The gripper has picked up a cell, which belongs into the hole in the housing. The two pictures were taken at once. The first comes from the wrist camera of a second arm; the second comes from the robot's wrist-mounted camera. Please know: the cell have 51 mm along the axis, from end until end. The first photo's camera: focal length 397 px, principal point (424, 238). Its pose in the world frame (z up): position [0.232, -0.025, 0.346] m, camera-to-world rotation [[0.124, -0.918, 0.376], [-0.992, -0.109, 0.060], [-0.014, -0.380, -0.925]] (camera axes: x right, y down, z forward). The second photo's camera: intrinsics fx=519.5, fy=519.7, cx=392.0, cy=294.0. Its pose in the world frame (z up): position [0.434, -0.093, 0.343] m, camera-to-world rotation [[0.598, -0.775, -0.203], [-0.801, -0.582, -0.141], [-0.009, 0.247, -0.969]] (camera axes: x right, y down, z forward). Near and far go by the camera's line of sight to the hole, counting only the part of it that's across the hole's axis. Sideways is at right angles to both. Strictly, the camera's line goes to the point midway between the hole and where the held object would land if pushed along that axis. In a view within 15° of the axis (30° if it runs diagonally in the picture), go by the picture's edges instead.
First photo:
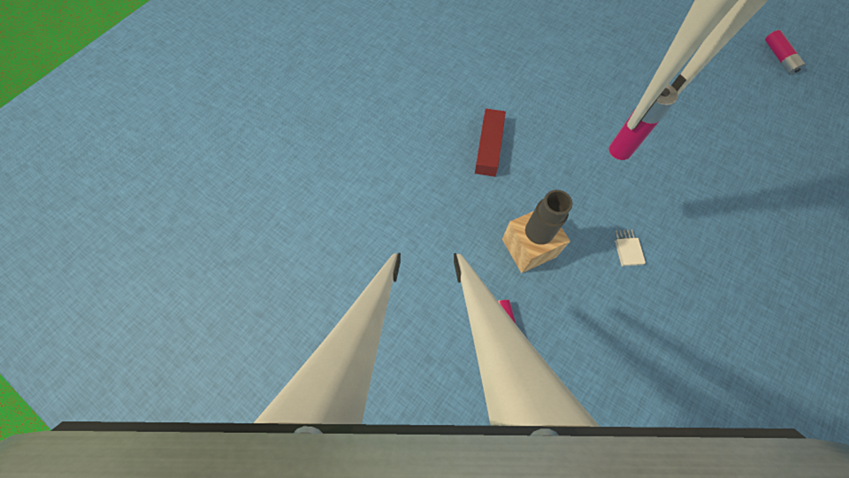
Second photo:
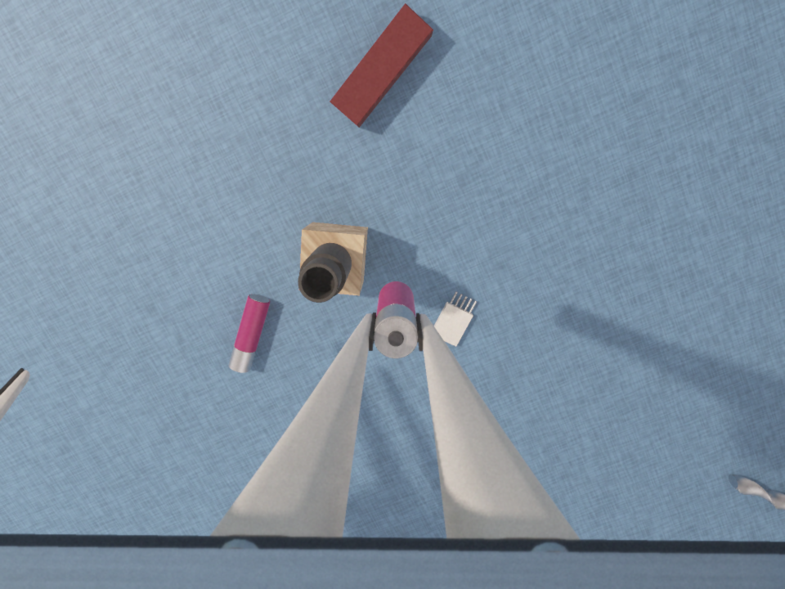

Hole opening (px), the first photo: (558, 201)
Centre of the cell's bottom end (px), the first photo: (620, 150)
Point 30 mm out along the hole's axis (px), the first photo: (573, 178)
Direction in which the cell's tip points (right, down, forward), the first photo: [0.01, 0.38, 0.92]
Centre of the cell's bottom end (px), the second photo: (396, 298)
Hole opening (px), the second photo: (318, 283)
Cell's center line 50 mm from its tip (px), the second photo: (395, 338)
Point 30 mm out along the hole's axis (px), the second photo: (307, 299)
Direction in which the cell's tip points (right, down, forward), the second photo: [0.01, -0.25, 0.97]
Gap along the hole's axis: 31 mm
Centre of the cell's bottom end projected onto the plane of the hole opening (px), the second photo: (396, 281)
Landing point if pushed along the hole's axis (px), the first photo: (600, 177)
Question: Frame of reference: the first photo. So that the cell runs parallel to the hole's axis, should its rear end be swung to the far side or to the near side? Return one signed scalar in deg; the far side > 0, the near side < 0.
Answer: 0
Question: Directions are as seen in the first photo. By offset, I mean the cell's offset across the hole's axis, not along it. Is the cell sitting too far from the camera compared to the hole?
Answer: Yes
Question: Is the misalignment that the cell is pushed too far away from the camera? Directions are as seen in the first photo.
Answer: Yes
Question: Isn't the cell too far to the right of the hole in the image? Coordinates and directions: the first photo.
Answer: Yes
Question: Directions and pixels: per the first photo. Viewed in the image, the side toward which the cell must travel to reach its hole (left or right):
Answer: Left
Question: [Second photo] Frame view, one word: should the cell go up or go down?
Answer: down
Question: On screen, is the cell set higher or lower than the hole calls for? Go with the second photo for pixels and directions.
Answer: higher
